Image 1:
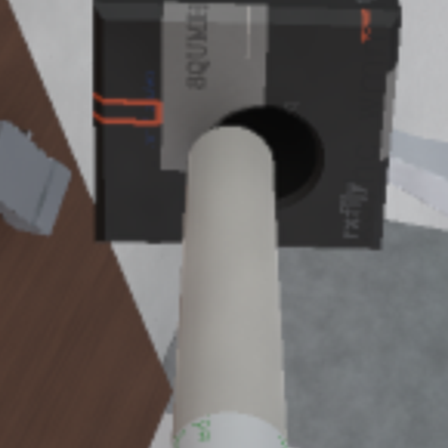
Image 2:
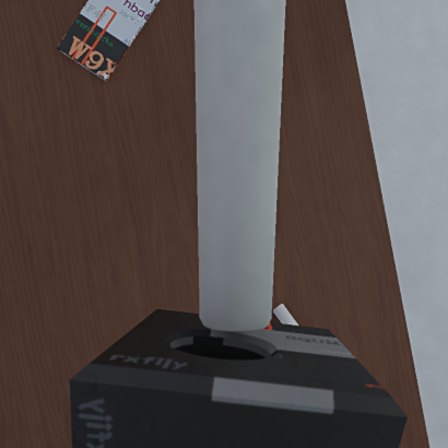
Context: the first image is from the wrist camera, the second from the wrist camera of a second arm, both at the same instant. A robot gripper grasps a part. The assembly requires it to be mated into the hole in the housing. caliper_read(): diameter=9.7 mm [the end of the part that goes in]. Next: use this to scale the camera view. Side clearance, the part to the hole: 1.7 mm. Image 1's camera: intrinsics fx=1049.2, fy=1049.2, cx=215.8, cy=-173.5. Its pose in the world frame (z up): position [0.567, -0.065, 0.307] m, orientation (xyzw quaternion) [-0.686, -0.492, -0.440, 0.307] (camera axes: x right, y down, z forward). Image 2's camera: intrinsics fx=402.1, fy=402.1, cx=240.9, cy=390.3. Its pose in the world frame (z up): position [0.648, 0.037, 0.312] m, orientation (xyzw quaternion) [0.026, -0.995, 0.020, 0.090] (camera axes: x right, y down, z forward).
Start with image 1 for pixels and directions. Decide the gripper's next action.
Swing the part's tail end 6° toward the camera, pivoting on its tip. Shift the part 3.7 mm right and 1.8 mm away from the camera. Then guide it straight in.
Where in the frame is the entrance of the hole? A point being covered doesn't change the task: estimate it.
(262, 159)
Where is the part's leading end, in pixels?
(230, 156)
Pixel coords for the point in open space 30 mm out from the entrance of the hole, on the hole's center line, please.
(272, 361)
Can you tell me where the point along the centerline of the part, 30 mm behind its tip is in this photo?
(229, 387)
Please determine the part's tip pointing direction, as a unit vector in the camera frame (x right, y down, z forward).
[0.01, -0.40, 0.92]
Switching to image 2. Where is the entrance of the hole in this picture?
(221, 343)
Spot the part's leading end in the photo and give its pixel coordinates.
(235, 324)
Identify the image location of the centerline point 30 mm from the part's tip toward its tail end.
(239, 54)
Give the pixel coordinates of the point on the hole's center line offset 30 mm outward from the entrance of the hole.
(249, 61)
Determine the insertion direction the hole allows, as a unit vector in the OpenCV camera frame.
[-0.12, 0.93, 0.35]
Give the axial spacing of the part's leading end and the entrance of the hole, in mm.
1.9 mm
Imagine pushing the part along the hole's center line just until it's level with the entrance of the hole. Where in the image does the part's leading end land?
(233, 337)
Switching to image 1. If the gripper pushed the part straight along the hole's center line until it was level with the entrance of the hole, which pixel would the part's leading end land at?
(230, 147)
